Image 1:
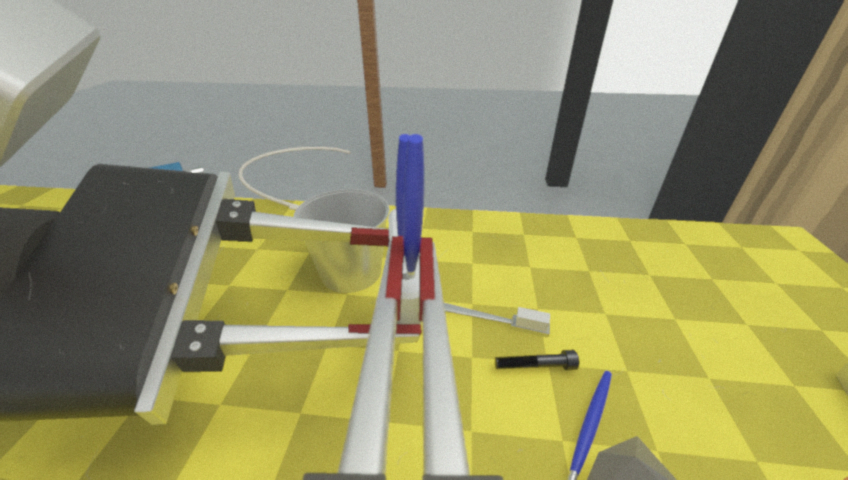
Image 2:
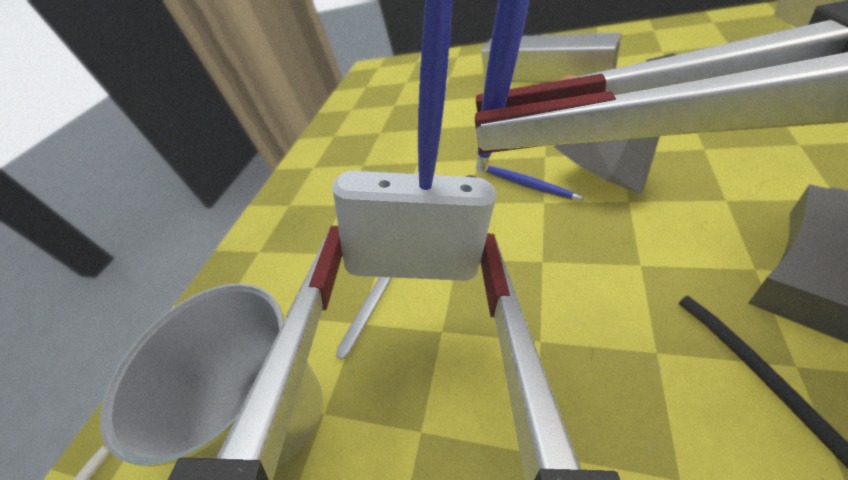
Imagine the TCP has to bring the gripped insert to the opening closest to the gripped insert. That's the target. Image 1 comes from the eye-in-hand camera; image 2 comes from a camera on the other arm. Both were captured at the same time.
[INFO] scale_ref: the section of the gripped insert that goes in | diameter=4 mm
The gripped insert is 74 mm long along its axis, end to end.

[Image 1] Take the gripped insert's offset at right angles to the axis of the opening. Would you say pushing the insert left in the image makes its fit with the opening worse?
No
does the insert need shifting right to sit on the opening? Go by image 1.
no
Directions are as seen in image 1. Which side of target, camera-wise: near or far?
Near.
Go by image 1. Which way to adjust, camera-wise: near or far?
Far.
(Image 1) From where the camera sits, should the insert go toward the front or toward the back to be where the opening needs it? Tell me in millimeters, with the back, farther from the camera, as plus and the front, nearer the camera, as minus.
+4.1 mm
